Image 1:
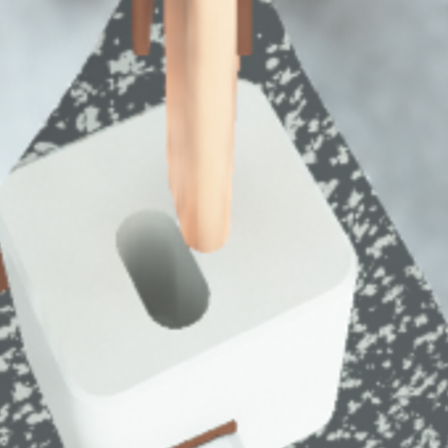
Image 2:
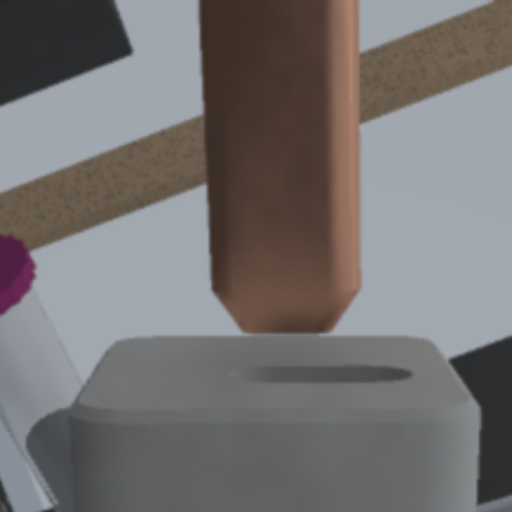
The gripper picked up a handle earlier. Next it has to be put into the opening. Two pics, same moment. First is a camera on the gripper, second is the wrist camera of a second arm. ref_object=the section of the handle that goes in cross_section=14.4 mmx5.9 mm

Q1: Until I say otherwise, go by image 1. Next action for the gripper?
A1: Twist the handle 12 deg anticlockwise, as seen from its back end. Shift the handle 4.7 mm to the left and 5.4 mm nearer to the camera. Then guide it straight in.
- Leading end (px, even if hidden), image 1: (197, 216)
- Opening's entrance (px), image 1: (162, 267)
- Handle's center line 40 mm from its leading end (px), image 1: (200, 41)
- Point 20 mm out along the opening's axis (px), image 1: (158, 195)
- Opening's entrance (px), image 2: (321, 373)
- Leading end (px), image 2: (287, 331)
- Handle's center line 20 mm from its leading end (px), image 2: (281, 106)
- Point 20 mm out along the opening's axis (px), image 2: (322, 142)
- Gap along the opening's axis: 2.8 mm
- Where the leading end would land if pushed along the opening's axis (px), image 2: (287, 361)
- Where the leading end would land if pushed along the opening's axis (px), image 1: (197, 225)
